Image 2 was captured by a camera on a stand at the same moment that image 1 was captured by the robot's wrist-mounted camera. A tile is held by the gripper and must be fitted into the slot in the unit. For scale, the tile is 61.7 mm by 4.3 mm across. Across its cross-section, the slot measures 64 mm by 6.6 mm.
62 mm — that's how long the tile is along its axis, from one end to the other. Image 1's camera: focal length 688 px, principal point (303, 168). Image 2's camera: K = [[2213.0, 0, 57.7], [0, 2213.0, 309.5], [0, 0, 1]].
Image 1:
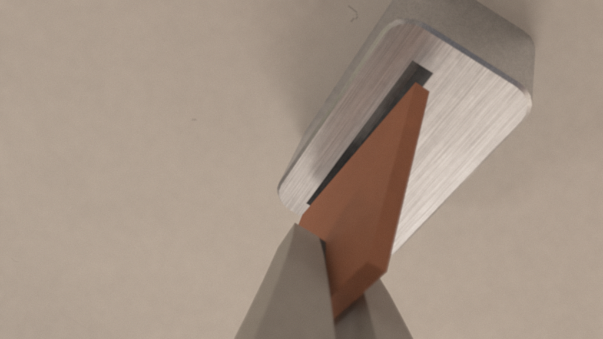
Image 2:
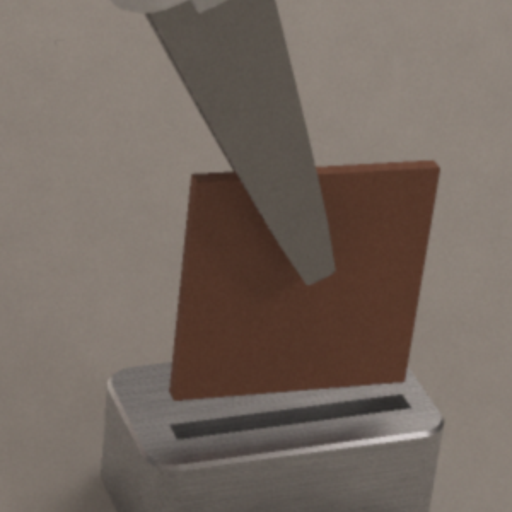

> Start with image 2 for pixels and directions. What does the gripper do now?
Tilt the tile's tail end 3° to the near side, pivoting on its leading end. Twist it 2° counterclockwise, as seen from its tail end. Shift the tile 2 mm right and 1 mm to the far side. Then guide it straight in.
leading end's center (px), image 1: (359, 159)
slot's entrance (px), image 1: (363, 144)
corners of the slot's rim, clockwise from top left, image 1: (412, 60), (433, 73), (323, 213), (306, 203)
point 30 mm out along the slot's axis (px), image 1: (338, 210)
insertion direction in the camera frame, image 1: [0.28, -0.59, 0.75]
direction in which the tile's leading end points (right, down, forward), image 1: [0.26, -0.63, 0.73]
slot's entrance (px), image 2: (291, 416)
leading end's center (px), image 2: (288, 387)
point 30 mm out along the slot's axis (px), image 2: (304, 318)
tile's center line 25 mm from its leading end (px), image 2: (299, 302)
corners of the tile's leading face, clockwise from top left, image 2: (168, 392), (398, 374), (404, 382), (173, 401)
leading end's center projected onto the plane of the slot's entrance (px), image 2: (284, 417)
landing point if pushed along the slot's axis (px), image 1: (366, 140)
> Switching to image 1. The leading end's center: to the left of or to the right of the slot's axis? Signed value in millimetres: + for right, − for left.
0
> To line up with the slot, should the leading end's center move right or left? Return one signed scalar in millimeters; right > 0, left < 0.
0
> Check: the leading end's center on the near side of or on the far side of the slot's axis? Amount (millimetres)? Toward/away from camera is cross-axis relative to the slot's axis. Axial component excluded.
near side, 2 mm
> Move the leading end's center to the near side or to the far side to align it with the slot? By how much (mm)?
far side, 2 mm
